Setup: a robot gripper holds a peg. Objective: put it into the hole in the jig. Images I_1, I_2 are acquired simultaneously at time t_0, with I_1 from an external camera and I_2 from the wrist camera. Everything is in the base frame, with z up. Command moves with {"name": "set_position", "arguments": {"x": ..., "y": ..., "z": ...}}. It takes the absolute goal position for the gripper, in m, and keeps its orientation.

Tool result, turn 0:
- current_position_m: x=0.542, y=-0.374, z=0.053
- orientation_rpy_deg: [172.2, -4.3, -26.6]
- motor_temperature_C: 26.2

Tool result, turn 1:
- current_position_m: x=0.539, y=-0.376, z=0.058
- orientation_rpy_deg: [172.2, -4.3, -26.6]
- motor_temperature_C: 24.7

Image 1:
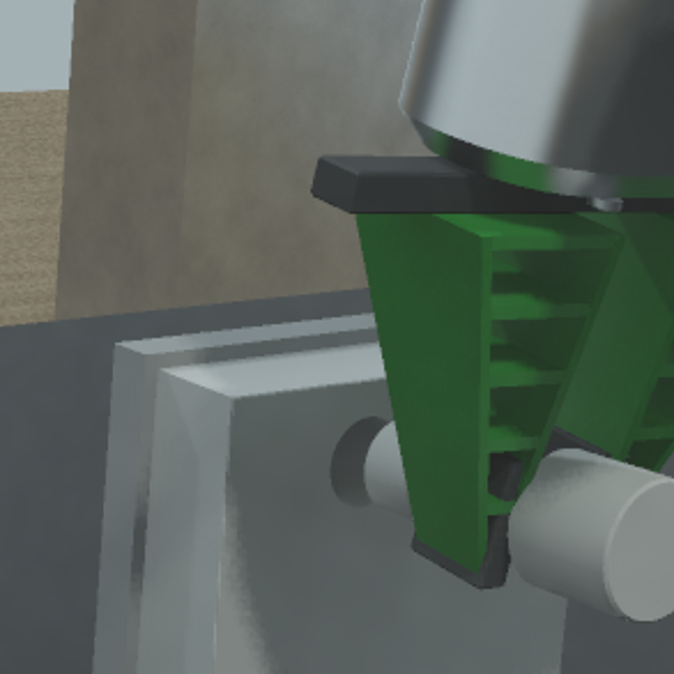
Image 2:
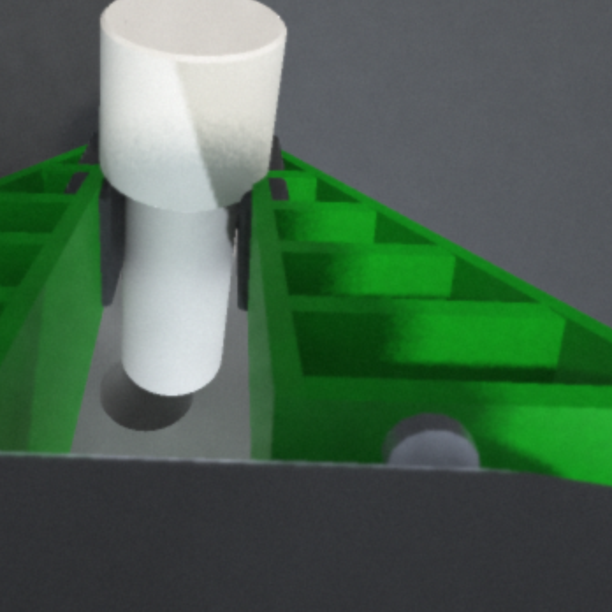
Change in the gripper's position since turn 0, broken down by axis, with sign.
x=-0.003, y=-0.002, z=0.005
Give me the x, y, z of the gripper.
x=0.539, y=-0.376, z=0.058
